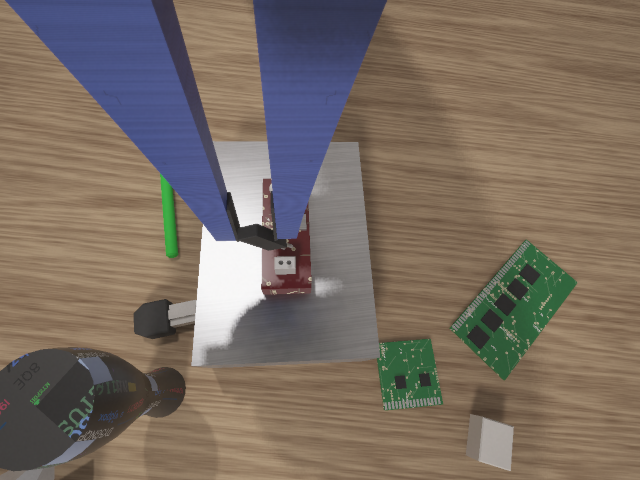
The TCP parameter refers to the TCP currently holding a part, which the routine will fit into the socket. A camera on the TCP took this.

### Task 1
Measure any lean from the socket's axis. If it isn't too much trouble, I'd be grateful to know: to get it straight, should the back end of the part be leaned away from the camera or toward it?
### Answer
Away
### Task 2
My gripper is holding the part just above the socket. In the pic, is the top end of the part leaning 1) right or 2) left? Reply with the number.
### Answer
2
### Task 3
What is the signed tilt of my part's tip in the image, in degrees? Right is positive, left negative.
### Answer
28°
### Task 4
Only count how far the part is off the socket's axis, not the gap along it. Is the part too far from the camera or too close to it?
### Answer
Too far from the camera, by 2.2 mm.
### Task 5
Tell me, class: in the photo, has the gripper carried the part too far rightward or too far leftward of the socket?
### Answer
It has carried it too far rightward.
